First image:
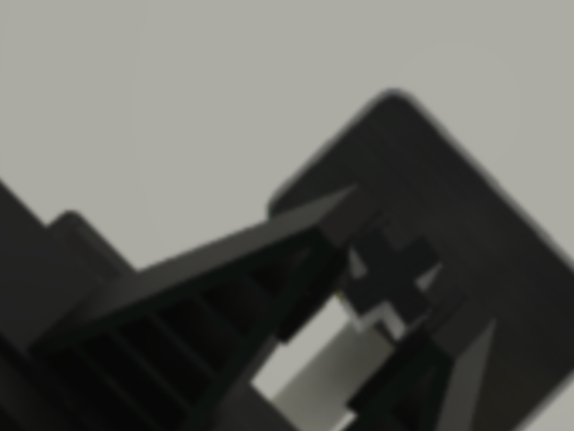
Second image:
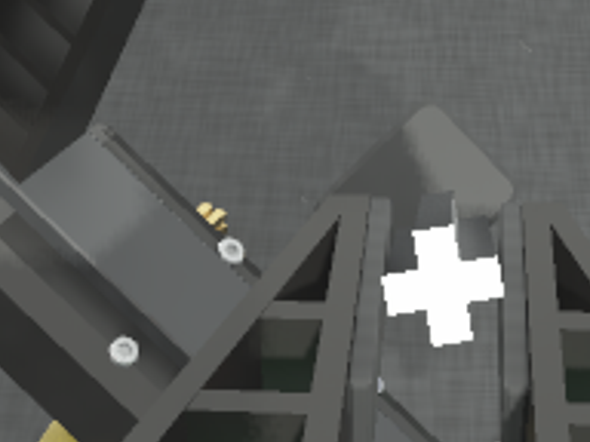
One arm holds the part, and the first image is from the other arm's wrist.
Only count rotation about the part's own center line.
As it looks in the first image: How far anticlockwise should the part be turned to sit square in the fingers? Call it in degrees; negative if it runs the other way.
12
